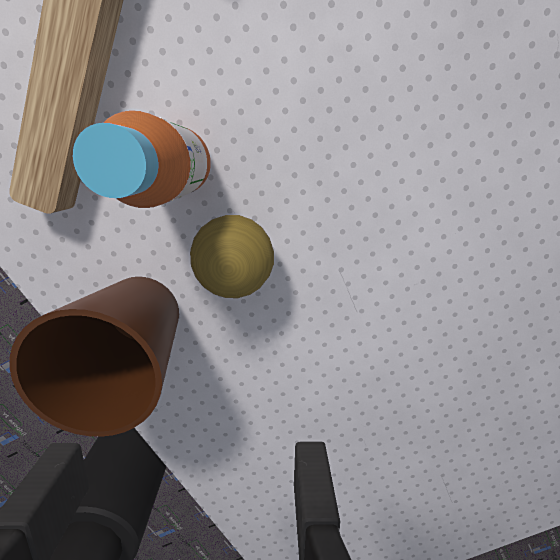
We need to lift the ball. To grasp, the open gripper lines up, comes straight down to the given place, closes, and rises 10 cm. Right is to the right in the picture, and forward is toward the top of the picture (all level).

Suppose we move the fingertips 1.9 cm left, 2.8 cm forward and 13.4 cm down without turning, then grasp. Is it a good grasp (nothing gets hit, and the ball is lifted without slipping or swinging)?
No

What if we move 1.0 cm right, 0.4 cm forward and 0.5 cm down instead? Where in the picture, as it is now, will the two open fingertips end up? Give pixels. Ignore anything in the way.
[124, 442] and [325, 441]

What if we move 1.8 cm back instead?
[96, 511] and [293, 508]

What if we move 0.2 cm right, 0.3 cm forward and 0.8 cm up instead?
[77, 479] and [303, 477]

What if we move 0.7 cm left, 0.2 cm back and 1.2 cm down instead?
[82, 441] and [270, 440]

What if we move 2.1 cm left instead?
[14, 467] and [225, 465]

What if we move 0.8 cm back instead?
[90, 487] and [293, 485]

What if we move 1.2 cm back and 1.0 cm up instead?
[78, 525] and [297, 522]

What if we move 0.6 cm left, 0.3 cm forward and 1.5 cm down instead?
[89, 423] and [274, 422]
